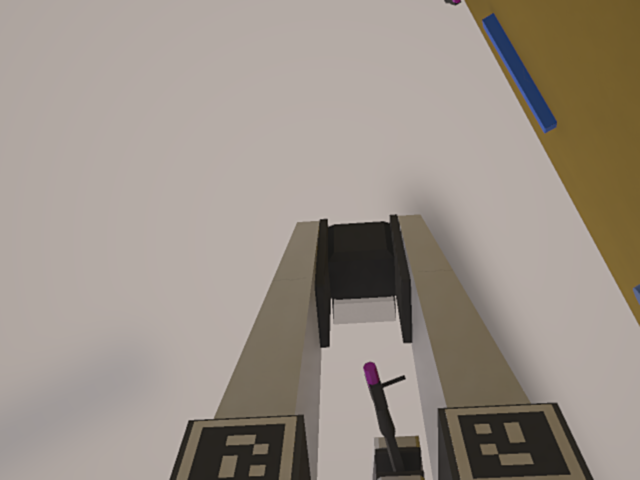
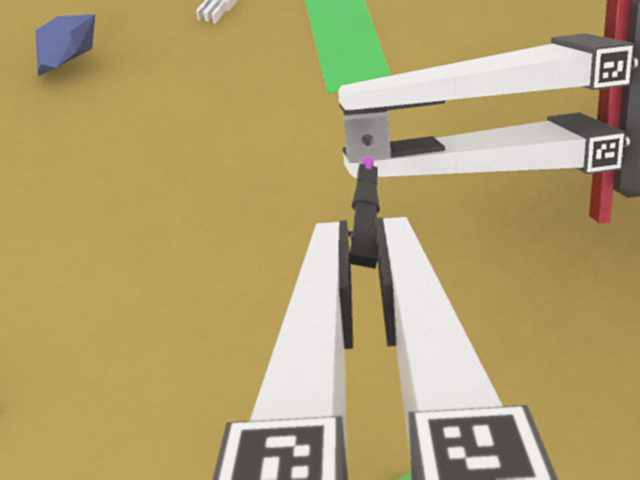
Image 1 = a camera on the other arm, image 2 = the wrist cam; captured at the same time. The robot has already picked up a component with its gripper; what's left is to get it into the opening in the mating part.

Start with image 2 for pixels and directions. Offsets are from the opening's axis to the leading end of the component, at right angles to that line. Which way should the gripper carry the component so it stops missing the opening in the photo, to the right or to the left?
It should carry it to the right.

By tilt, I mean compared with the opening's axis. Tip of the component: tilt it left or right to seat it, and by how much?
Left by 4°

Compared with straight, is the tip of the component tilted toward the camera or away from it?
The tip is tilted 8° toward the camera.

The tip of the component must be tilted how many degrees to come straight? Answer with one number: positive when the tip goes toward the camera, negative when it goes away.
-8°

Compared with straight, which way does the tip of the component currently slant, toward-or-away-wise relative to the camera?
Toward the camera
